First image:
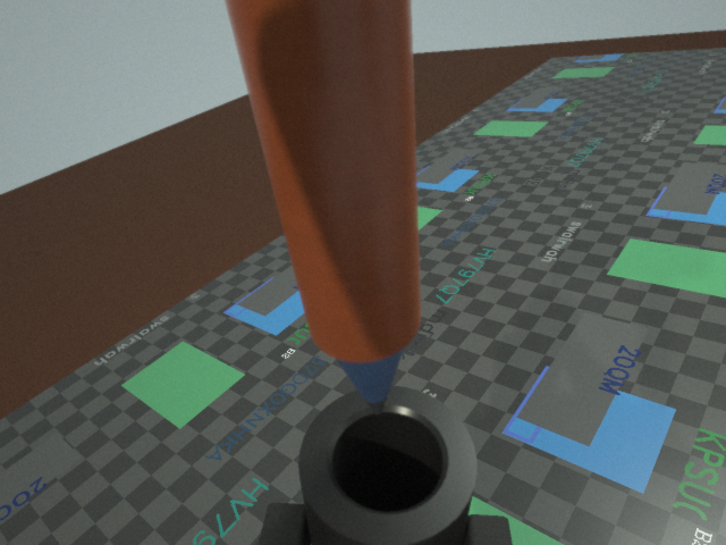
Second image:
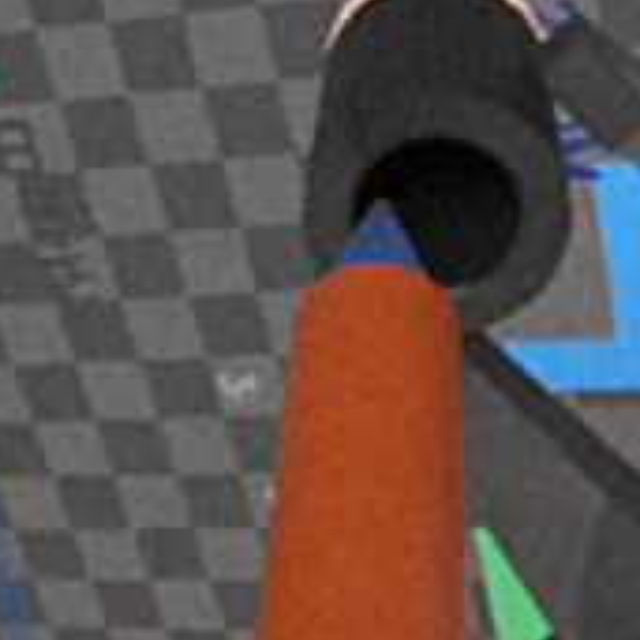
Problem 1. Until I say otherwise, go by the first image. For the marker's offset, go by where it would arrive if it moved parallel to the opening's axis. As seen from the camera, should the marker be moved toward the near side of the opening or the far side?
near
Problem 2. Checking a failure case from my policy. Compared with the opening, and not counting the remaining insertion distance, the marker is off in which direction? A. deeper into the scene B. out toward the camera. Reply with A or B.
A
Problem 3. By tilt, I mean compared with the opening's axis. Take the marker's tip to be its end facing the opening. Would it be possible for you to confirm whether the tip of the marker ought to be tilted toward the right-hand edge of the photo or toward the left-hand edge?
It ought to be tilted toward the left-hand edge.
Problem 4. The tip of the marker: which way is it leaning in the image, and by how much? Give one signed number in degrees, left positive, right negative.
-4°
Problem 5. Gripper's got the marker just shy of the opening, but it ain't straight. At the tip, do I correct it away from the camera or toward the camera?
Toward
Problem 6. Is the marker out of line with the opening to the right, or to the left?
left
